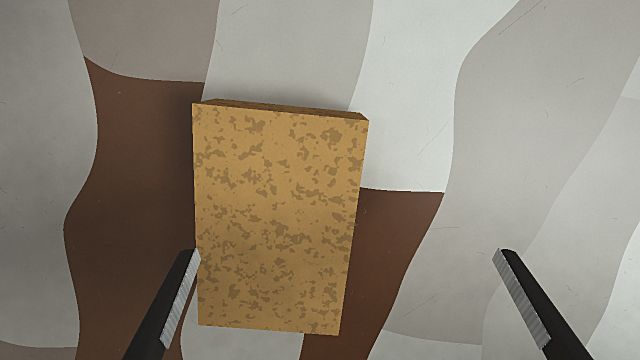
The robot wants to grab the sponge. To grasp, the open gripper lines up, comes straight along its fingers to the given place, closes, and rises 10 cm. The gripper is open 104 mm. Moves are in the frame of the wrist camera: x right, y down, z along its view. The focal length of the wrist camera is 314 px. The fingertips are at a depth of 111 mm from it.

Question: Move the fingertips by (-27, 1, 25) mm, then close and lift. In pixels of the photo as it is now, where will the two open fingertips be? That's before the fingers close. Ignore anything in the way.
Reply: (160, 241) and (400, 241)

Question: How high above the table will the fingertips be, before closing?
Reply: 28 mm

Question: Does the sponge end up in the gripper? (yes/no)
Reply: yes

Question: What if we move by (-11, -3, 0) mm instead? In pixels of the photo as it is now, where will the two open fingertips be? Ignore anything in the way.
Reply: (168, 245) and (464, 245)

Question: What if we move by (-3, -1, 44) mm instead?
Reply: (227, 230) and (438, 230)

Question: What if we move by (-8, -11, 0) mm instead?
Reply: (177, 221) and (472, 221)

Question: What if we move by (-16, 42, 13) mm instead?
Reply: (170, 351) and (434, 351)

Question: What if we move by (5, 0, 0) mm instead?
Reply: (213, 253) and (508, 253)

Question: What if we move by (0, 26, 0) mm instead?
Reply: (199, 328) and (494, 328)

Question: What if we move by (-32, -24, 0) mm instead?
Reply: (109, 184) and (404, 185)

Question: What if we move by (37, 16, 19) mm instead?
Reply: (307, 283) and (560, 283)
